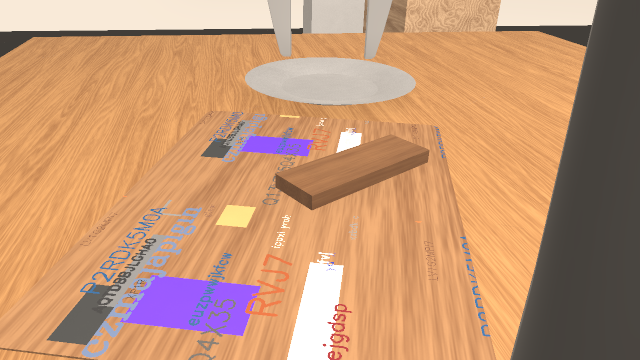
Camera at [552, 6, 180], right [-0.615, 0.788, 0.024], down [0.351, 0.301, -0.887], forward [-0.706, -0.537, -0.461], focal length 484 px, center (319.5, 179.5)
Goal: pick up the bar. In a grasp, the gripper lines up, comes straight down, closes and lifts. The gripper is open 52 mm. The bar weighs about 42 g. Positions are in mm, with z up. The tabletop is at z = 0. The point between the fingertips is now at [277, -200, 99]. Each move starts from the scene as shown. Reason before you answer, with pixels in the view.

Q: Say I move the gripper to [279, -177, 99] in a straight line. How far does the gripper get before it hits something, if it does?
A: Path of the gripper's tip: [327, 56] to [352, 62]
Height above the table: 99 mm to 99 mm
Nothing is in the way.
Answer: All the way

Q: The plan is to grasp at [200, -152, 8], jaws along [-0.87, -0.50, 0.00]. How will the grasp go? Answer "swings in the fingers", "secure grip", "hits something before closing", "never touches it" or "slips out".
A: Open fingertips: [424, 171] and [421, 146]
Their height above the table: 8 mm
Way in: clear.
The fingers overlap it by 4 mm from their tips.
They meet a corner or a slope.
That's too steep for friction to hold.
Answer: slips out

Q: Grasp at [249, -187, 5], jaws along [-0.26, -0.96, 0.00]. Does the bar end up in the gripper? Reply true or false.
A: Open fingertips: [336, 156] and [378, 179]
Their height above the table: 5 mm
Way in: clear.
The fingers overlap it by 7 mm from their tips.
Width at the pads: 44 mm
Once gripped, the pads press on it head-on.
Weight: about 42 g
Center of mass: [356, 167], 2 mm horizontally from the middle of where it's gripped
The pads can hold that.
Answer: true

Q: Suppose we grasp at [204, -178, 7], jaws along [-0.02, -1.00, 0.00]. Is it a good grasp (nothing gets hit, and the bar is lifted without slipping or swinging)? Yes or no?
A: Open fingertips: [369, 144] and [420, 160]
Their height above the table: 7 mm
Way in: clear.
The fingers overlap it by 5 mm from their tips.
Width at the pads: 46 mm
Once gripped, the pads press on it about 10° from head-on.
Weight: about 42 g
Center of mass: [356, 167], 47 mm horizontally from the middle of where it's gripped
The pads can hold that.
Answer: Yes

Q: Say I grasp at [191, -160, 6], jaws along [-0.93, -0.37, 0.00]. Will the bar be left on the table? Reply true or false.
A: Open fingertips: [416, 166] and [422, 142]
Their height above the table: 6 mm
Way in: clear.
The fingers overlap it by 6 mm from their tips.
They meet a corner or a slope.
That's too steep for friction to hold.
Answer: true
